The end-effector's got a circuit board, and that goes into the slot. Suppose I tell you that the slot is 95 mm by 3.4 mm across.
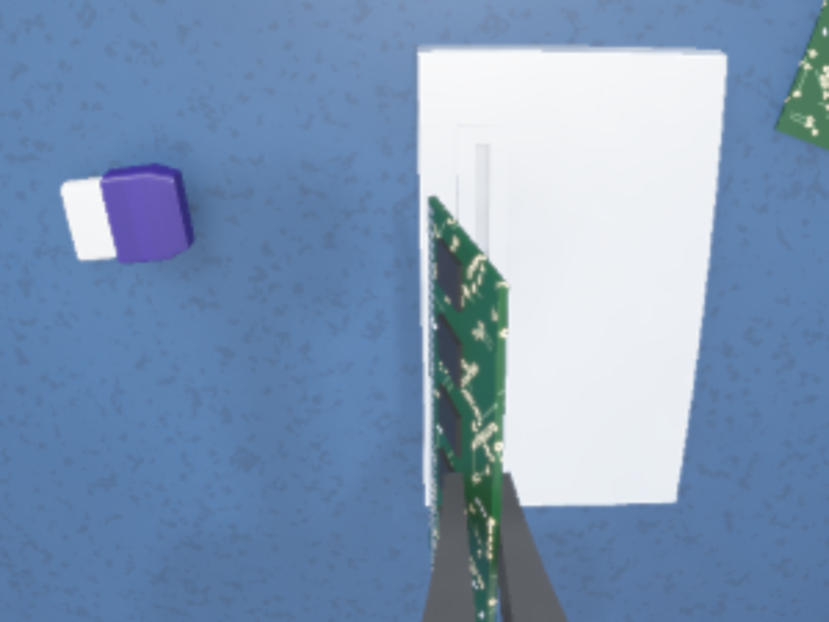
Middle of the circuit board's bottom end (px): [433, 421]
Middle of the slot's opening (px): [481, 326]
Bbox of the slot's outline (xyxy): [472, 147, 490, 476]
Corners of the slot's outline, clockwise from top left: [475, 147], [490, 147], [485, 476], [472, 476]
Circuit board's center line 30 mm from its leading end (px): [478, 512]
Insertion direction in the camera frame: [0.04, -0.41, 0.91]
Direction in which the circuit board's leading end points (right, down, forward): [-0.24, -0.39, 0.89]
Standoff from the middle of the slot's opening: 56.1 mm
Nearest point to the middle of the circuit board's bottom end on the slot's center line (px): [487, 456]
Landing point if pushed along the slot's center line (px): [437, 296]
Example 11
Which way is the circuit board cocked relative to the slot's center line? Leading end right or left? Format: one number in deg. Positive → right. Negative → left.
-16
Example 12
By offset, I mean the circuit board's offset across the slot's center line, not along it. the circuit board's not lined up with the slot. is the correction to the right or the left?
to the right
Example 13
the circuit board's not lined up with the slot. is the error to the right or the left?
to the left
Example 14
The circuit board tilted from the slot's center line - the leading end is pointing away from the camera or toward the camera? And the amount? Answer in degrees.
0°
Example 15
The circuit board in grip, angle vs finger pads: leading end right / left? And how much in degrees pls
Left, 14°
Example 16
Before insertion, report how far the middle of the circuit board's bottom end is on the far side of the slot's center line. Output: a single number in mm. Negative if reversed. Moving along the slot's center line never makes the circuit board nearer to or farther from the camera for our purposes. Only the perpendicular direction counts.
-8.6
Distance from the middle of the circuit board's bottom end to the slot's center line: 13.8 mm
